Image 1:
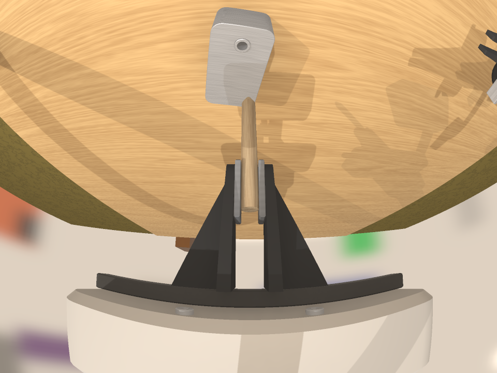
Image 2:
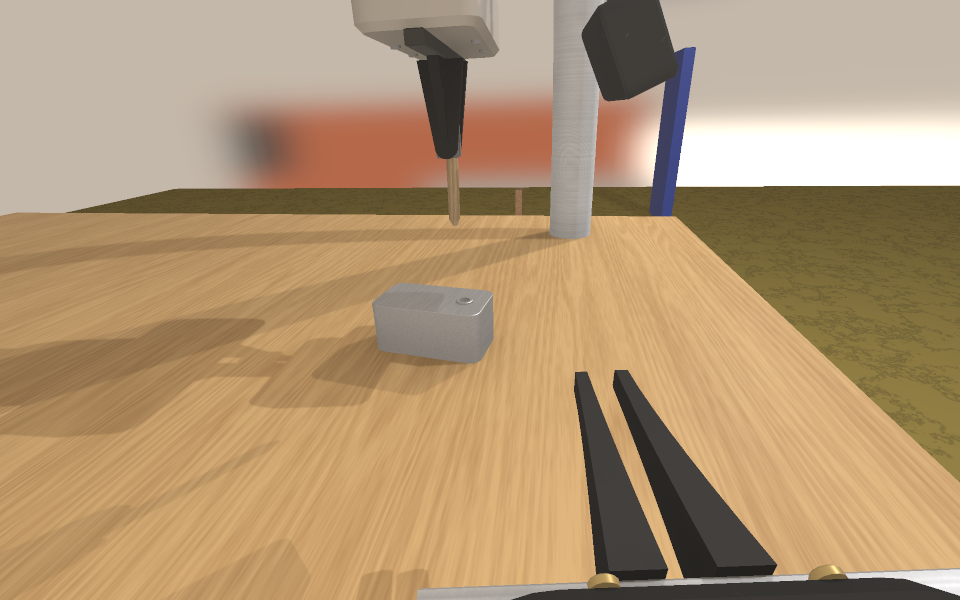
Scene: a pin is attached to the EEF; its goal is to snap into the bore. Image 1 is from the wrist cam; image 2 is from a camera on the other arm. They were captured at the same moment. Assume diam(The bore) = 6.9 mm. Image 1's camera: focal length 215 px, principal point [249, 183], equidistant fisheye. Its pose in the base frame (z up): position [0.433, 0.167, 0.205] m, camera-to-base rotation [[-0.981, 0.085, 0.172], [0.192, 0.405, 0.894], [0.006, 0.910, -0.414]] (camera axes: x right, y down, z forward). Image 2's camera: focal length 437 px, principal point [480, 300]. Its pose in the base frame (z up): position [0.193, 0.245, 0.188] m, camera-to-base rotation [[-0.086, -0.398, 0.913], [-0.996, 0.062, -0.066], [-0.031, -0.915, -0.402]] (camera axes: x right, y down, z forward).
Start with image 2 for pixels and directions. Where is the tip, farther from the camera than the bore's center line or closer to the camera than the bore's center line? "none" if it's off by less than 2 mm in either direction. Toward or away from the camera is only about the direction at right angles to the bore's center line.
Closer
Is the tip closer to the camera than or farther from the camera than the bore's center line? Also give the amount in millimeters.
Closer, 3.3 mm
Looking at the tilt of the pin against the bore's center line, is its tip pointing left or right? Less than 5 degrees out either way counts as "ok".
ok
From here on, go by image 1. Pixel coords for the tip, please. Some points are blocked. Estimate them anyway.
[248, 98]
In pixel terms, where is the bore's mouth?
[242, 46]
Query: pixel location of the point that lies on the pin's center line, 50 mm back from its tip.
[249, 191]
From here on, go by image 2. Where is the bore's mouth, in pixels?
[464, 299]
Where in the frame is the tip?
[454, 225]
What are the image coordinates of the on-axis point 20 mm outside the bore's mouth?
[463, 270]
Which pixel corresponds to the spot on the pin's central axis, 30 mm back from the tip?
[452, 172]
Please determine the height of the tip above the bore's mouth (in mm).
49.5 mm
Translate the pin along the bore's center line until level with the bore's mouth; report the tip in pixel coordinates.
[459, 302]
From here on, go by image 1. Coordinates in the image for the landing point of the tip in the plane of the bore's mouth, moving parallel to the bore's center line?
[248, 49]
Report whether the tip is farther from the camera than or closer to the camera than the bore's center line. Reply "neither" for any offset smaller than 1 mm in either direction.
Farther
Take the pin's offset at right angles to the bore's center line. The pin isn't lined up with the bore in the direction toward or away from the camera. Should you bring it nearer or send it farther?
Nearer
